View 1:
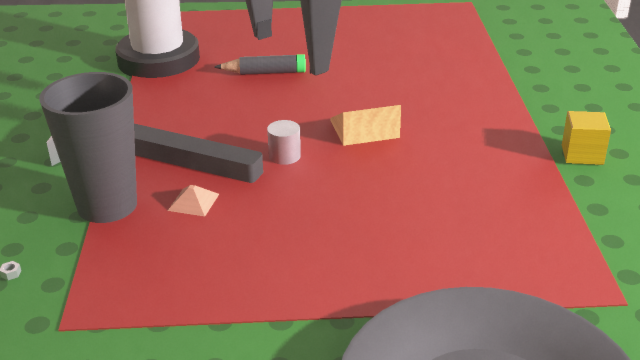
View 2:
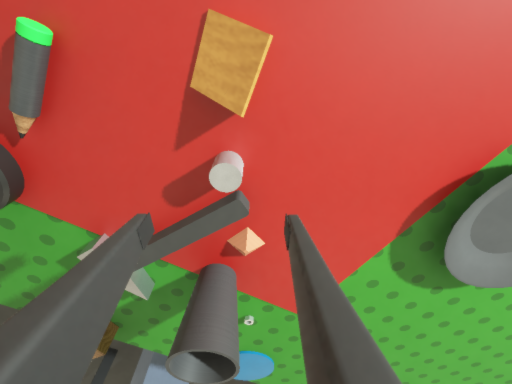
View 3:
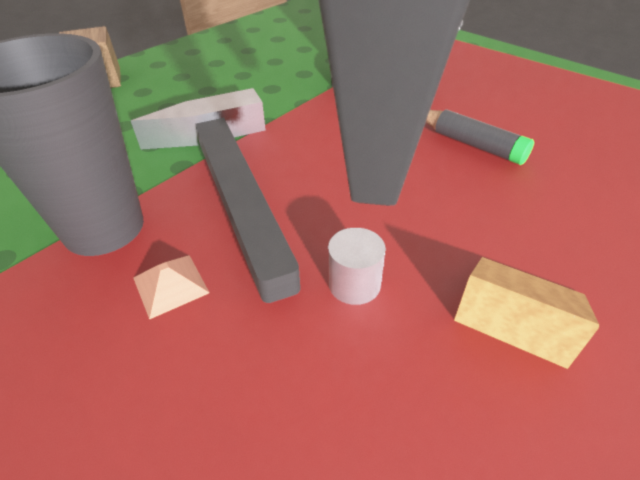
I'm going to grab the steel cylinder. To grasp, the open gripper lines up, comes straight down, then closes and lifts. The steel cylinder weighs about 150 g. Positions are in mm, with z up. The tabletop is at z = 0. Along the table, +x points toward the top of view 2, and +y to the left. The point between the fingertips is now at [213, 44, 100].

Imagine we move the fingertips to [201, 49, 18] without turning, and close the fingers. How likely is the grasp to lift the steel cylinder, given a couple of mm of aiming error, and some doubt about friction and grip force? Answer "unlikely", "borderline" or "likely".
likely

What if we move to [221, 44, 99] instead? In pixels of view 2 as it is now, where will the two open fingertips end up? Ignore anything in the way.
[150, 209] and [285, 210]

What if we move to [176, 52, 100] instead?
[152, 264] and [269, 265]

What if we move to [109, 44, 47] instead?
[194, 270] and [272, 271]

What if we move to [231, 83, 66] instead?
[109, 170] and [224, 171]

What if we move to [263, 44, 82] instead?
[144, 130] and [286, 131]

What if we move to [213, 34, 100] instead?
[169, 221] and [301, 222]

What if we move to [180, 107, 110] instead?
[59, 271] and [184, 272]

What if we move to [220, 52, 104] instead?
[134, 216] and [272, 217]
